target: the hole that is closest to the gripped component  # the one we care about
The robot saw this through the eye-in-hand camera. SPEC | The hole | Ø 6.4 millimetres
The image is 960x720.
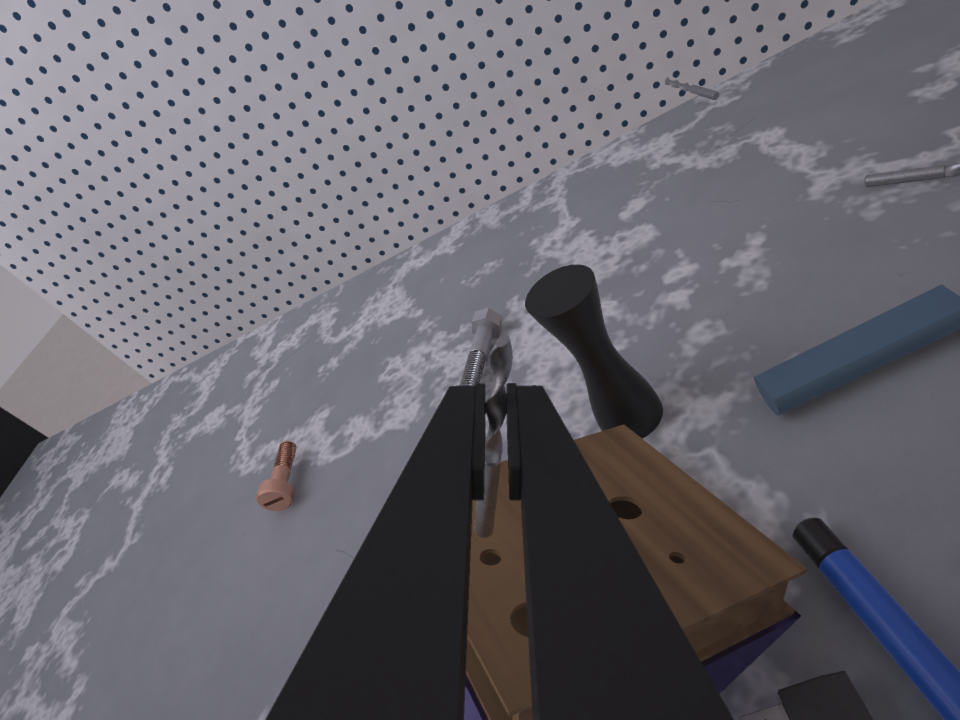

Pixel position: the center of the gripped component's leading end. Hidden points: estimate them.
(483, 530)
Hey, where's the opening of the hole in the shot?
(490, 557)
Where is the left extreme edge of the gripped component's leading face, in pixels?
(475, 530)
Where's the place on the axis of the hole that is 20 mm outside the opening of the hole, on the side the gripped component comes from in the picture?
(489, 501)
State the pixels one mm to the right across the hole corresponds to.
3.5
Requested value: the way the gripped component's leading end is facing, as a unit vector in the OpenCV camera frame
[-0.06, 0.81, 0.59]
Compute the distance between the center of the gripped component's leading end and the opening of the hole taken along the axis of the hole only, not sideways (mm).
8.9 mm
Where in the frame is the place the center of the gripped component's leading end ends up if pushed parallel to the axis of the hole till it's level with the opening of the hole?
(484, 554)
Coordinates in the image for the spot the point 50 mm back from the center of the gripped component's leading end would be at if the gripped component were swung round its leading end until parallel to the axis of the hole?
(480, 373)
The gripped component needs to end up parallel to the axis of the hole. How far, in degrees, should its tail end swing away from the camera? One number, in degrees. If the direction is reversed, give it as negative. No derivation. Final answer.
9
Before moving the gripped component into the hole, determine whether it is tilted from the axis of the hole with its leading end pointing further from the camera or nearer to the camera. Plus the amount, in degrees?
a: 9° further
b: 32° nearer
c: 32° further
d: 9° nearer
a
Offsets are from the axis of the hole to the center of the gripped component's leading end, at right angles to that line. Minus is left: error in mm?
-1.8 mm
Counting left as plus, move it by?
-1.8 mm
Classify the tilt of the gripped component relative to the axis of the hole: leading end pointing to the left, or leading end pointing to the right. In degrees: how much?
Left, 4°
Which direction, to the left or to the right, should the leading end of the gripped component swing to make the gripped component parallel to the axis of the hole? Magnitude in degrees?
Right, 4°
